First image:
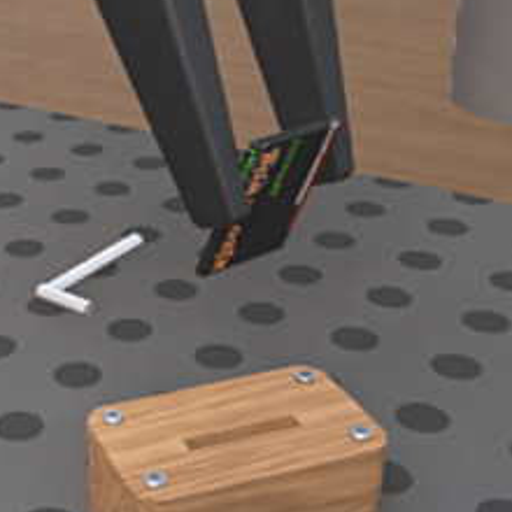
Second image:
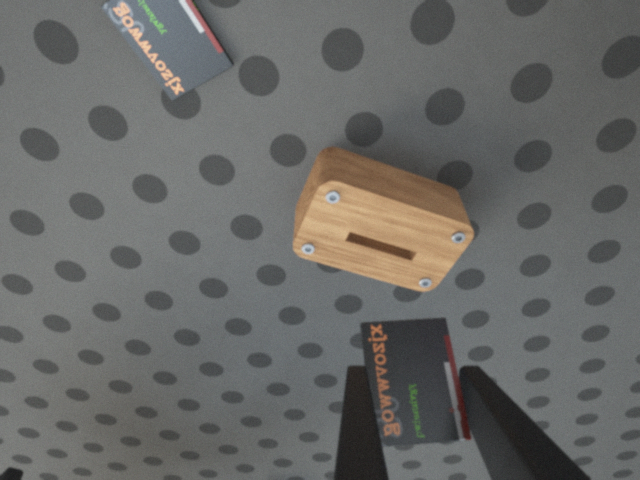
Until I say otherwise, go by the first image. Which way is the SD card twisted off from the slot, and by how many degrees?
Counterclockwise, 21°
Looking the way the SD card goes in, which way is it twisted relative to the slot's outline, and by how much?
Counterclockwise, 21°
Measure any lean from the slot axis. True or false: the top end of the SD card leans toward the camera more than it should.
True
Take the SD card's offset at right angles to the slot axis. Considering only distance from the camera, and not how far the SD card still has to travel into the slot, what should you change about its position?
Move it closer to the camera
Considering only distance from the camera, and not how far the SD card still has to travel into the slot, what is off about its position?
It is too far from the camera
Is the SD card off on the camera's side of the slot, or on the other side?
the other side
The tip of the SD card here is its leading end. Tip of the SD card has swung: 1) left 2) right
1
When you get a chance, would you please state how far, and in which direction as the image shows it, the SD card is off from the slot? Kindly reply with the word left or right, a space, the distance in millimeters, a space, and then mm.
left 2 mm
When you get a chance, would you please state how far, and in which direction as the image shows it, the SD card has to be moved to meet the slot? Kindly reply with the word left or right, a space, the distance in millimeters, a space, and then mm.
right 2 mm
